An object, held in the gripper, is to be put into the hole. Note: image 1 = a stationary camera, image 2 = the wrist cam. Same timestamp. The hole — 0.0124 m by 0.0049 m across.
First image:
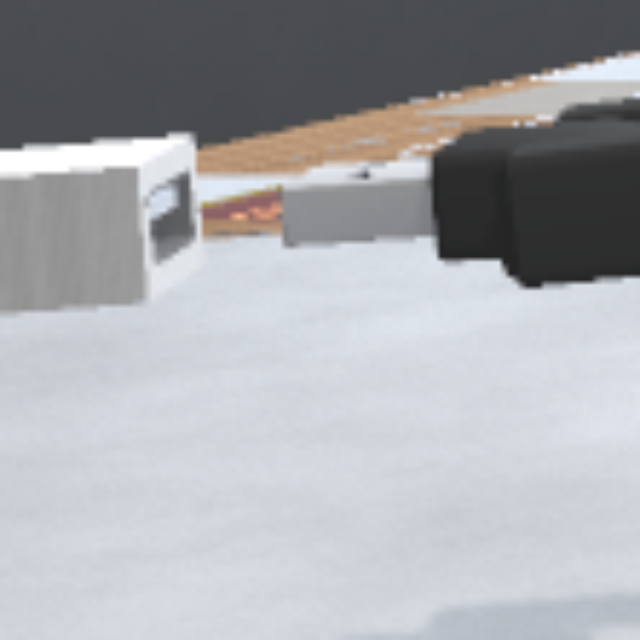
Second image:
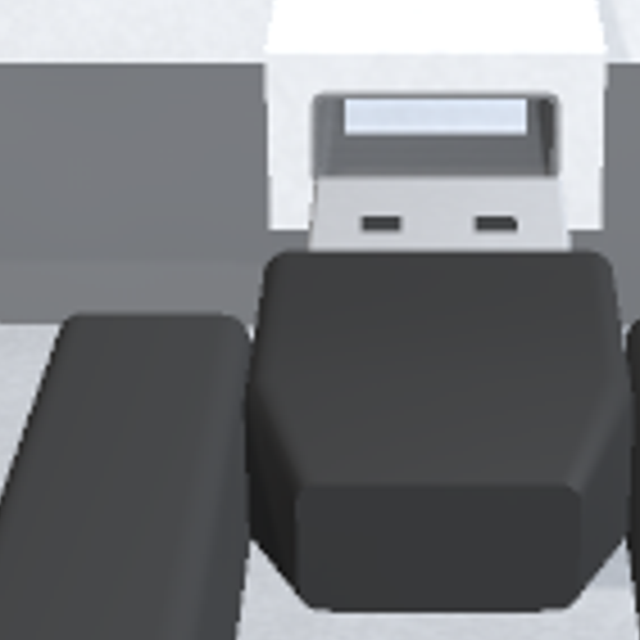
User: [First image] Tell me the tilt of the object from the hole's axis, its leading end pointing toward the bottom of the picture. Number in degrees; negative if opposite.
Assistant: 0

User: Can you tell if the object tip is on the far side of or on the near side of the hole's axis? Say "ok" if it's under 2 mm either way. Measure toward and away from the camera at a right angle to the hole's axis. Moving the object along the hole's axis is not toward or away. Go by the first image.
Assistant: ok
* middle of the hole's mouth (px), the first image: (171, 216)
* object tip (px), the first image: (297, 206)
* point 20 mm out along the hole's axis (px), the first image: (425, 197)
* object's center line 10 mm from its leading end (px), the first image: (424, 196)
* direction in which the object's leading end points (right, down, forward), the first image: [-0.99, 0.10, 0.12]
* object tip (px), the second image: (438, 217)
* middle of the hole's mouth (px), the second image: (435, 141)
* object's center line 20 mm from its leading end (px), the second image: (438, 417)
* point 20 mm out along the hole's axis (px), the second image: (435, 309)
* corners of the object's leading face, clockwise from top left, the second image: (314, 175), (562, 175), (560, 258), (316, 258)
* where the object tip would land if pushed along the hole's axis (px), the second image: (438, 140)
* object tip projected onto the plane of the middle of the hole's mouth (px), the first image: (172, 216)

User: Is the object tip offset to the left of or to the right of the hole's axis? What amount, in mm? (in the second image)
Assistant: 0.2 mm right

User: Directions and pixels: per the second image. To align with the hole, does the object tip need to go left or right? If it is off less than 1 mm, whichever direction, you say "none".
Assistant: none
